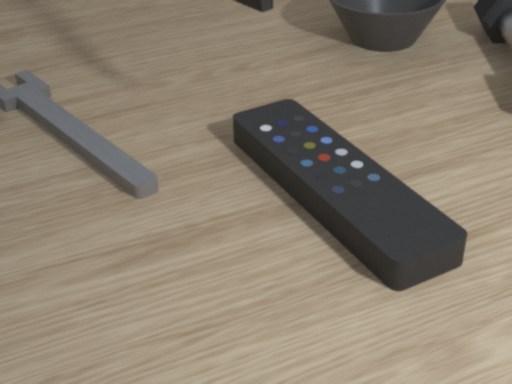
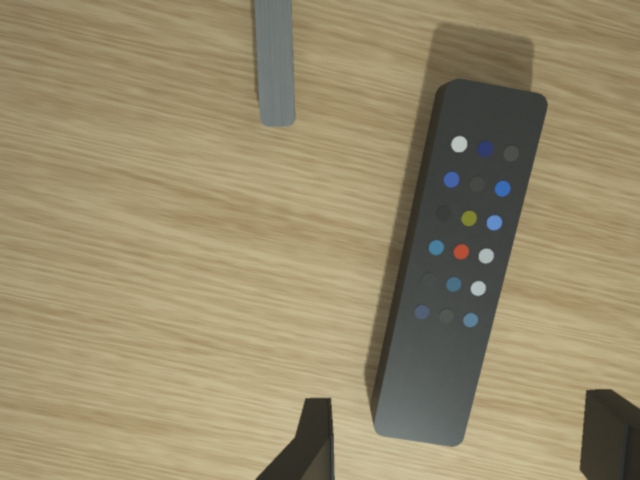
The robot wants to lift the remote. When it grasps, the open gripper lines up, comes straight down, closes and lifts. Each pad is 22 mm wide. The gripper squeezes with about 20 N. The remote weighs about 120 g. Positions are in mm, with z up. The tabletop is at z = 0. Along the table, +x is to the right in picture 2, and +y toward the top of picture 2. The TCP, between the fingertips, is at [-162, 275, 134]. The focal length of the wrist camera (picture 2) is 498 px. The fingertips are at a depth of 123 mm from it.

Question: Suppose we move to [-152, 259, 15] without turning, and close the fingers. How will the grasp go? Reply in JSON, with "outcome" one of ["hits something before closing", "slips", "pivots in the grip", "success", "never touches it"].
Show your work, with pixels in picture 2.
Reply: Open fingertips: [344, 324] and [471, 321]
Their height above the table: 15 mm
Way in: a finger hits the remote at [473, 344].
Answer: {"outcome": "hits something before closing"}

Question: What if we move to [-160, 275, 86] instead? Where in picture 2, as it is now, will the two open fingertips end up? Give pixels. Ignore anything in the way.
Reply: [333, 356] and [514, 350]

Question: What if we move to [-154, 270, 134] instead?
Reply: [365, 454] and [613, 447]

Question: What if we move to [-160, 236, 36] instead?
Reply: [329, 389] and [465, 385]

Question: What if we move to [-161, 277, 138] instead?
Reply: [335, 440] and [593, 432]

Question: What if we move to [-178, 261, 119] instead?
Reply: [274, 450] and [494, 444]

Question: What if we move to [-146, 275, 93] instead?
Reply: [377, 364] and [565, 358]
